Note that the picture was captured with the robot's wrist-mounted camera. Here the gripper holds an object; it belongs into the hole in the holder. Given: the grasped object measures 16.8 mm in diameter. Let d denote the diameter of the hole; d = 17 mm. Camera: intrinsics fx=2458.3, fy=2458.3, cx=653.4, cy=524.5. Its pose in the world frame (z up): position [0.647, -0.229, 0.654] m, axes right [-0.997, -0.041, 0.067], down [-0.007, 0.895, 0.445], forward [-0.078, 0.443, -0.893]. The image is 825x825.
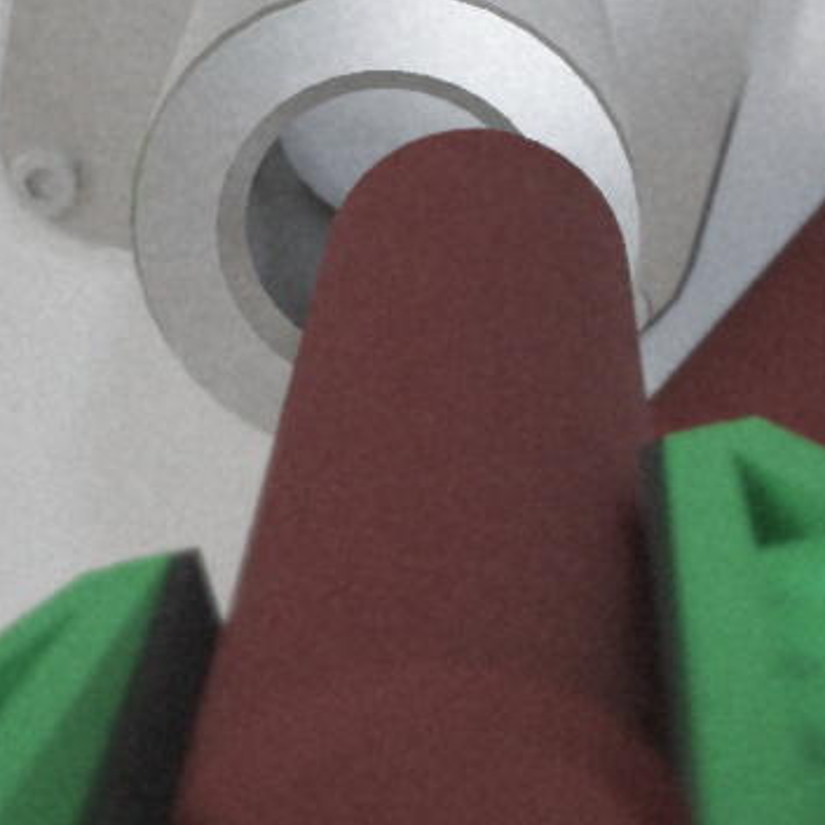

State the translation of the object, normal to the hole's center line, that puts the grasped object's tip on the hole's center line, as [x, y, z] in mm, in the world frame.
[5.1, 1.1, 0.0]
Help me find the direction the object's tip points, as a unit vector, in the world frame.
[-0.02, 0.07, -1.00]
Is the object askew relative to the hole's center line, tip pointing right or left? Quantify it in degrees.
right, 1°
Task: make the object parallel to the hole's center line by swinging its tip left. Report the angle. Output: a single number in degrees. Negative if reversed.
1
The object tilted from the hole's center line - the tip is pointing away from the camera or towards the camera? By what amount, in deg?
away, 4°
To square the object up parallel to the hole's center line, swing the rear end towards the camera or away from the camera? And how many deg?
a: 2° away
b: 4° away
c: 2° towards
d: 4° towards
b
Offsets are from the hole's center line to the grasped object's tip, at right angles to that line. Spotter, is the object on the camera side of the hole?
Yes
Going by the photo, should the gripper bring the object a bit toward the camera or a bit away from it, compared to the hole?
A bit away from the camera, 1.3 mm.
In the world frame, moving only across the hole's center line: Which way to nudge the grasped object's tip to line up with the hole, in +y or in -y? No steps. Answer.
+y
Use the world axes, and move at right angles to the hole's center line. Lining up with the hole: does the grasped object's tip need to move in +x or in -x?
+x
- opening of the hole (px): [389, 237]
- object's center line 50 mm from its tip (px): [452, 664]
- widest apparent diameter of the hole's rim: 292 px
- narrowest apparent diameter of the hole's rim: 272 px
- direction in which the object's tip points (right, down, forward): [-0.05, -0.38, 0.92]
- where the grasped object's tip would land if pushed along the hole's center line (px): [476, 220]
